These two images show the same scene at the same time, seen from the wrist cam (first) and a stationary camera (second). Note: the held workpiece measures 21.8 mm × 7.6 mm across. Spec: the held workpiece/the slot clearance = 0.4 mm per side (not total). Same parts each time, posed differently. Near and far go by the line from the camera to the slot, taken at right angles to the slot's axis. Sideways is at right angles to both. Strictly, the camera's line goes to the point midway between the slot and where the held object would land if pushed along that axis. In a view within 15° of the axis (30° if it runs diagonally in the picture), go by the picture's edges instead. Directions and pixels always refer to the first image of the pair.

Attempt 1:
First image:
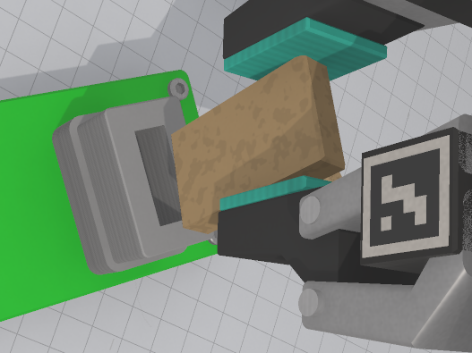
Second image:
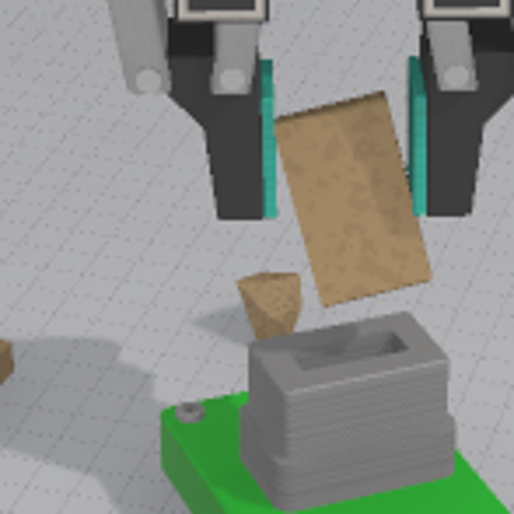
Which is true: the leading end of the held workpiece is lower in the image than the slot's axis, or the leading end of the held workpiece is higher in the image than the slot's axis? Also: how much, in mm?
Lower, 4 mm

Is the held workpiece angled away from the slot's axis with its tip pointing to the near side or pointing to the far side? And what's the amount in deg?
Near side, 18°

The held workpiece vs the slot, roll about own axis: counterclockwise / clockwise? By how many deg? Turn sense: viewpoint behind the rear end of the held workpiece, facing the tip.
Clockwise, 21°
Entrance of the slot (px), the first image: x=162, y=175
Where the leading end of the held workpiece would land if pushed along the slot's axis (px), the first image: x=154, y=196

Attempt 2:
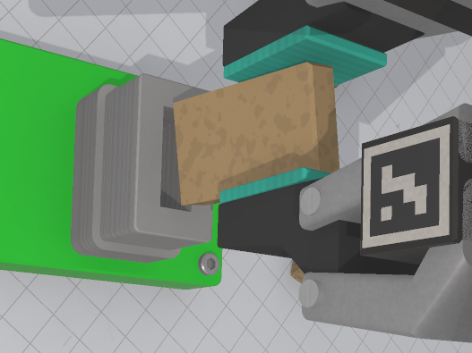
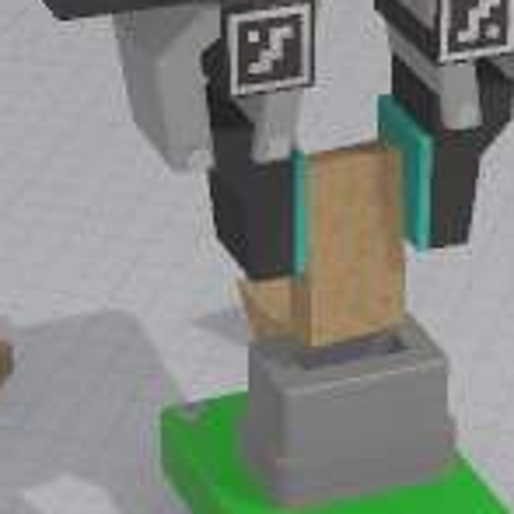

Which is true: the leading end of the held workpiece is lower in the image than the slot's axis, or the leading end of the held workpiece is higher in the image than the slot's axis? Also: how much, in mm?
0 mm

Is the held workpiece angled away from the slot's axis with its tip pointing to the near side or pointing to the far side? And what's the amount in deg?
Near side, 8°

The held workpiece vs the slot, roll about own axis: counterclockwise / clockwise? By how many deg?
Counterclockwise, 10°
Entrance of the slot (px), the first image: x=177, y=159
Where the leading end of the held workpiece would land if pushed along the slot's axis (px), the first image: x=177, y=159

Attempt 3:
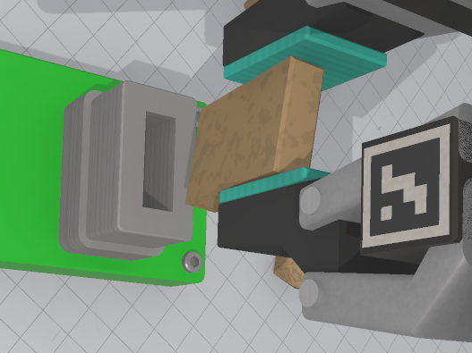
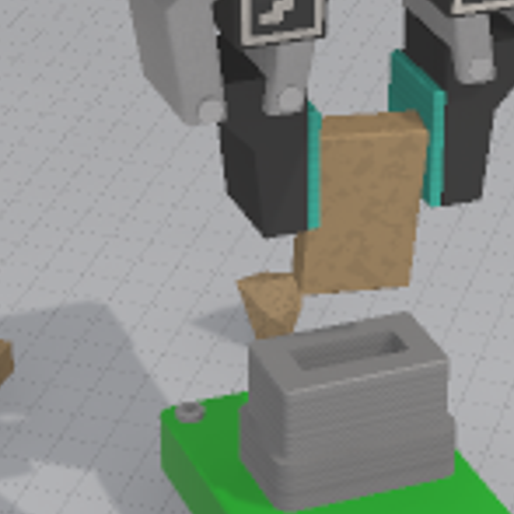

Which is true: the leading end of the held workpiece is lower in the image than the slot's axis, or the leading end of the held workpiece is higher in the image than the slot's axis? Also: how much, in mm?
Lower, 4 mm

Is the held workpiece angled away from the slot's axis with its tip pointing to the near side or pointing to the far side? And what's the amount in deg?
Far side, 8°

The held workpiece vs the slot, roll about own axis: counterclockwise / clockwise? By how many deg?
Clockwise, 8°
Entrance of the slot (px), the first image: x=159, y=161
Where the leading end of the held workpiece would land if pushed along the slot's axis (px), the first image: x=174, y=173

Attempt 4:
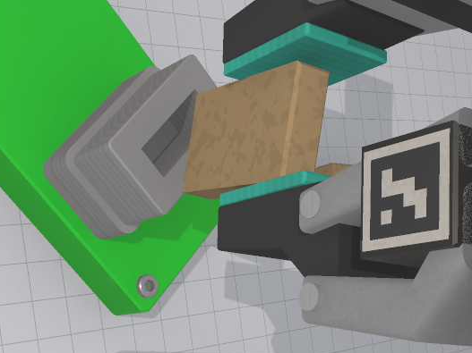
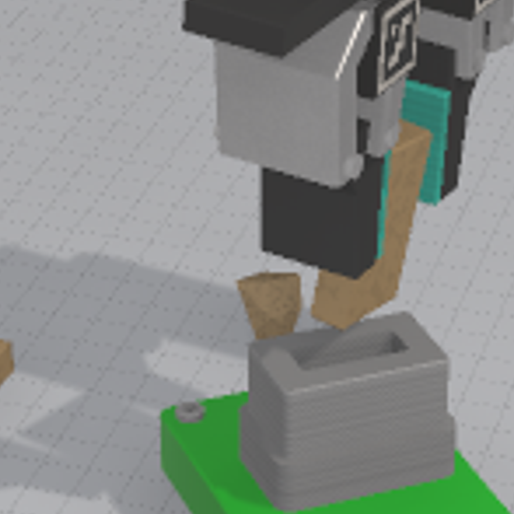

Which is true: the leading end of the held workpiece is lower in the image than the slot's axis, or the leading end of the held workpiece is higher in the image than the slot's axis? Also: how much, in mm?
Lower, 5 mm

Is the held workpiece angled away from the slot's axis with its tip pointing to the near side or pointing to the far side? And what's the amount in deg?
Far side, 10°

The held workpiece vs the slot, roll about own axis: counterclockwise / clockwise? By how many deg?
Counterclockwise, 37°
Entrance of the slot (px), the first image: x=179, y=132
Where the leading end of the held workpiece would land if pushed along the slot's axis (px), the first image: x=184, y=154

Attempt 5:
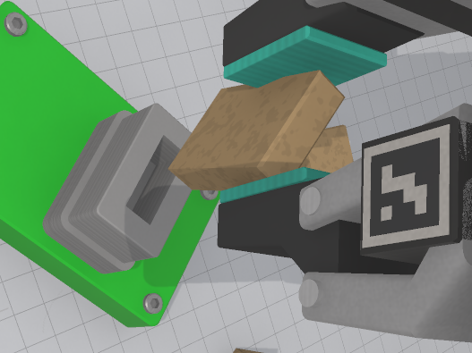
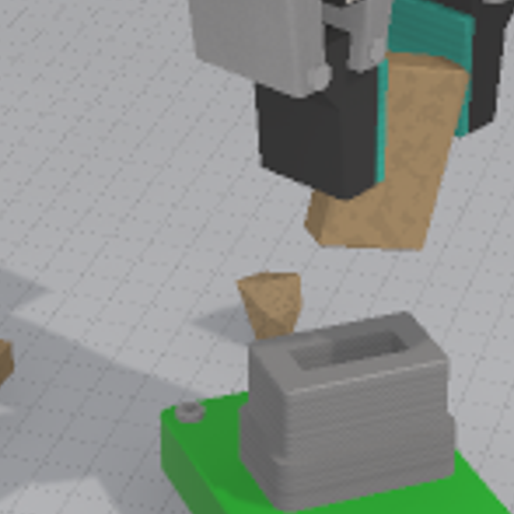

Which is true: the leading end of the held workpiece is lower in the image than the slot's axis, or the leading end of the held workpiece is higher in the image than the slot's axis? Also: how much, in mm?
Higher, 5 mm

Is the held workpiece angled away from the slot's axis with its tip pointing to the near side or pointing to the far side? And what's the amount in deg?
Far side, 11°

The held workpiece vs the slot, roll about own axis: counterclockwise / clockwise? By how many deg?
Clockwise, 1°
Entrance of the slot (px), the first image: x=156, y=179
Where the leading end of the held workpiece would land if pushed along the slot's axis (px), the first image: x=139, y=164
